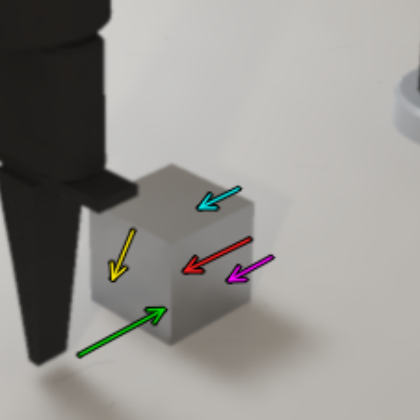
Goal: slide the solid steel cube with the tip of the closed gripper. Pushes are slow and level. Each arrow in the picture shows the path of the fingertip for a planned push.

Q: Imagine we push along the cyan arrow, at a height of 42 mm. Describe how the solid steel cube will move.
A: It slides along with almost no turn.
